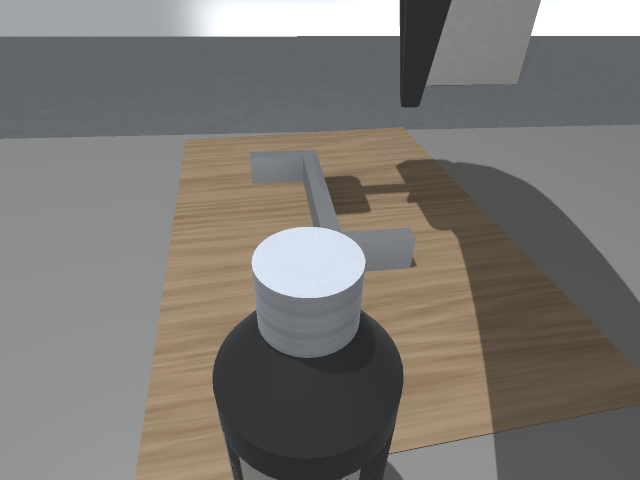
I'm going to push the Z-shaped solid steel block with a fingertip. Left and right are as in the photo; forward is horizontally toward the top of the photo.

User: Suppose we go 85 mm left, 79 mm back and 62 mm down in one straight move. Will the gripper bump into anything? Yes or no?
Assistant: No
